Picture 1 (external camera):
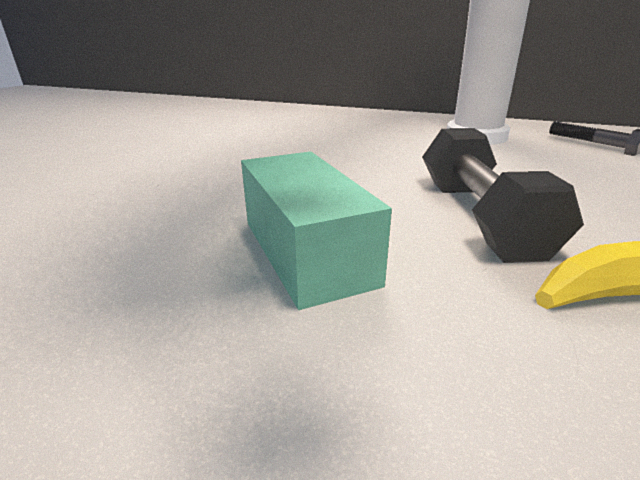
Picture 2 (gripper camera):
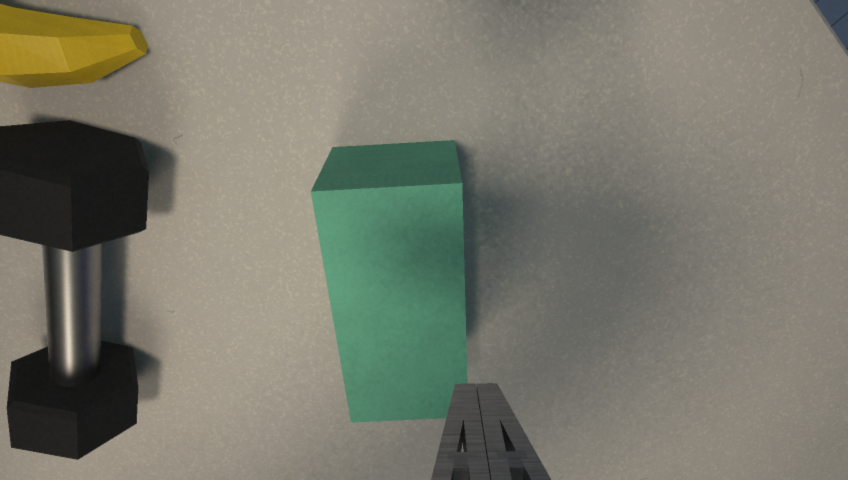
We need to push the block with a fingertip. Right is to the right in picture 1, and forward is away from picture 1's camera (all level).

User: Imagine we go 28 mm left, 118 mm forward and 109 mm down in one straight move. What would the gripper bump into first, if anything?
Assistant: Nothing
